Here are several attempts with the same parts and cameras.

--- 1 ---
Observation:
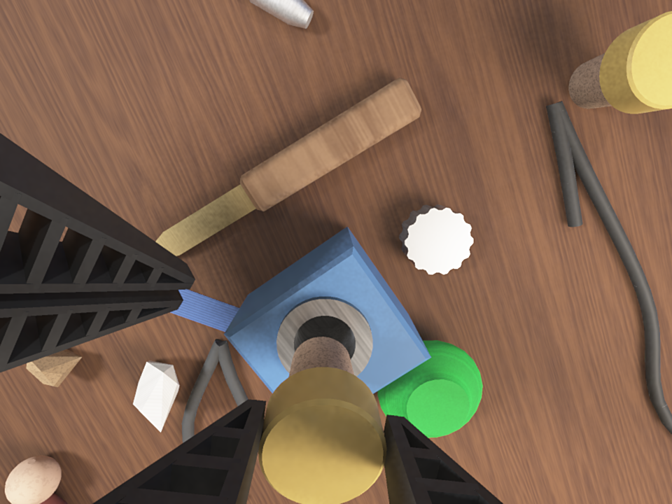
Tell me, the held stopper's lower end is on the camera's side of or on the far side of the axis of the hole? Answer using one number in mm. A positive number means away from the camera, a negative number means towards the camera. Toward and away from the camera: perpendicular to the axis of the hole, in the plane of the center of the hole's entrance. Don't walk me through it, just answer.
2.2
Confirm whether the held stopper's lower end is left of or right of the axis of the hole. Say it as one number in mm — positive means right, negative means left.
-1.1
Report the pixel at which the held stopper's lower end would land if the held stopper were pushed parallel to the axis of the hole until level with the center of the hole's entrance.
[321, 350]
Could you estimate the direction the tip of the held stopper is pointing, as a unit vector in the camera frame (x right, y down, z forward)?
[-0.05, -0.25, 0.97]

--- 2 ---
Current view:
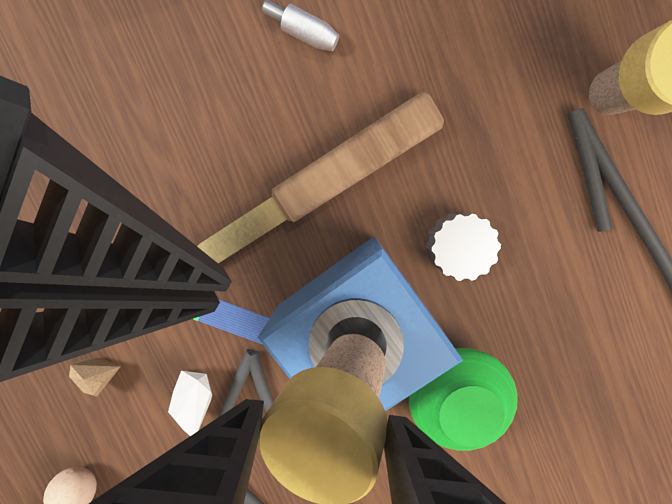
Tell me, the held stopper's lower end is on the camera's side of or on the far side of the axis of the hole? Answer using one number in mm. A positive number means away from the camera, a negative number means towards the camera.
-0.1
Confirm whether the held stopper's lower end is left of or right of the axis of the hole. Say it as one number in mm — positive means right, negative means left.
0.0
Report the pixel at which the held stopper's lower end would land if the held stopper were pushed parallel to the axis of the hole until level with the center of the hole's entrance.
[356, 346]
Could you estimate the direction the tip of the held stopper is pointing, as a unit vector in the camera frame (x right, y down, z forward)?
[0.29, -0.29, 0.91]
